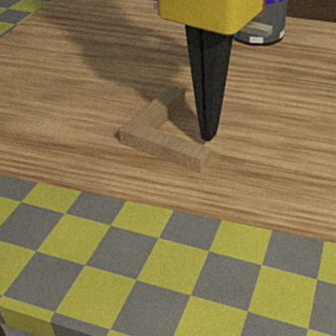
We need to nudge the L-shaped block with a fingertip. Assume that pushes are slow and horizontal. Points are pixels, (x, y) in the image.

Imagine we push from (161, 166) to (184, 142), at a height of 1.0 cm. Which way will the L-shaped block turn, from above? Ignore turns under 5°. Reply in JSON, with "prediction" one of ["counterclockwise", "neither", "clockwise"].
{"prediction": "counterclockwise"}
